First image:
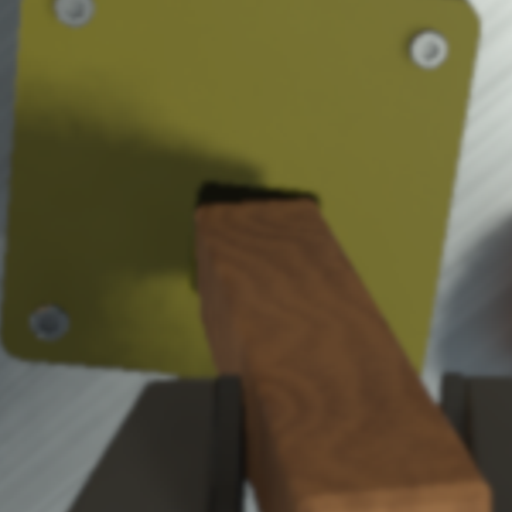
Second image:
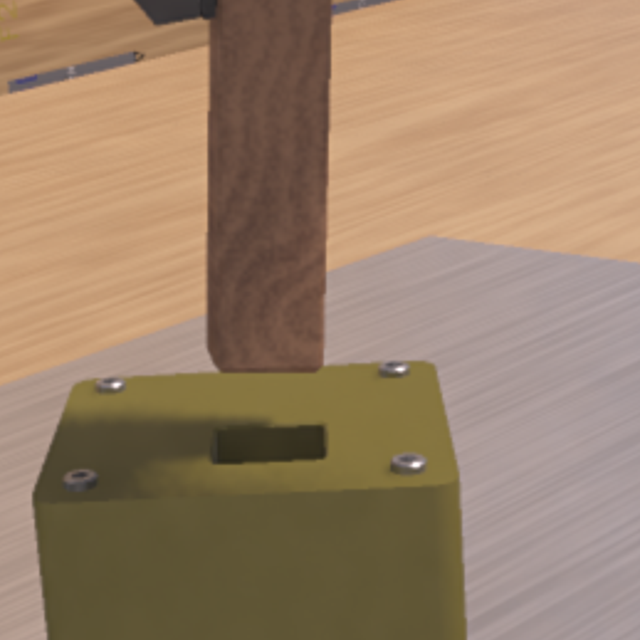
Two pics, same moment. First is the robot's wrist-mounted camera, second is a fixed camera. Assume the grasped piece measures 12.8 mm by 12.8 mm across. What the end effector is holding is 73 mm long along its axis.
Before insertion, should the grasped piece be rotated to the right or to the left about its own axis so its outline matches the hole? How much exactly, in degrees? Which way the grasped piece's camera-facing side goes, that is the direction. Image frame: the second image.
Left, 8.3°
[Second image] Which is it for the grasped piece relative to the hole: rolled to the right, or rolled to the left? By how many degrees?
Right, 8.3°
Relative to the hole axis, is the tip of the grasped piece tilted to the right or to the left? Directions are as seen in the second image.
Left
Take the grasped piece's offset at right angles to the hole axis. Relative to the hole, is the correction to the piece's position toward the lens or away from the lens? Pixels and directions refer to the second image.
Toward the lens
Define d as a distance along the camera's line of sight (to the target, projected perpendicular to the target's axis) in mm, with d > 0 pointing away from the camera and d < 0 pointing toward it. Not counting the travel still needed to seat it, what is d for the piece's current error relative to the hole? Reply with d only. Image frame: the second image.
1.8
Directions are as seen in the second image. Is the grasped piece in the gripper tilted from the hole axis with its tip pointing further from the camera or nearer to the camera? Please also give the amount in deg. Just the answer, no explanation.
Nearer, 4.2°
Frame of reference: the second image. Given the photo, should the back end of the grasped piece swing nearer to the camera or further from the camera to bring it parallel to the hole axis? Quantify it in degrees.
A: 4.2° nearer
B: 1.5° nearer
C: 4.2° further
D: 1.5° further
A
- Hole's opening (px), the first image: (253, 244)
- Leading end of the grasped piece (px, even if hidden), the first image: (257, 259)
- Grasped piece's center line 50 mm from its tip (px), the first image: (338, 447)
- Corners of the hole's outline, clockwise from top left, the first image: (199, 180), (320, 193), (304, 304), (187, 293)
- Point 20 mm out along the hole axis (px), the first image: (259, 313)
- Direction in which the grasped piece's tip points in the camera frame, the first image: [-0.17, -0.32, 0.93]
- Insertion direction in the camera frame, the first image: [-0.08, -0.38, 0.92]
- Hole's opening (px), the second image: (269, 442)
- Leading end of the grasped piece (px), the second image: (263, 362)
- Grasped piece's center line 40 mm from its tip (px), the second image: (268, 24)
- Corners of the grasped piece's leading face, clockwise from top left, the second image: (212, 353), (302, 352), (316, 372), (222, 373)
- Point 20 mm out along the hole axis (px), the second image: (257, 281)
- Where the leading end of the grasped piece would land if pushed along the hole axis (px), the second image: (268, 437)
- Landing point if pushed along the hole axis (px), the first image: (254, 228)
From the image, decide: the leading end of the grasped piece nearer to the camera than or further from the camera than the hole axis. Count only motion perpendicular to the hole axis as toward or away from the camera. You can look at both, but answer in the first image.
Nearer
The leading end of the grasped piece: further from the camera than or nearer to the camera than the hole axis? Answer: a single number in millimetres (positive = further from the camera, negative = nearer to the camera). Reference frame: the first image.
-1.8
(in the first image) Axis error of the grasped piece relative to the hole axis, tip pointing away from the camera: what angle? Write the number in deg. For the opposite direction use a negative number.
3.4
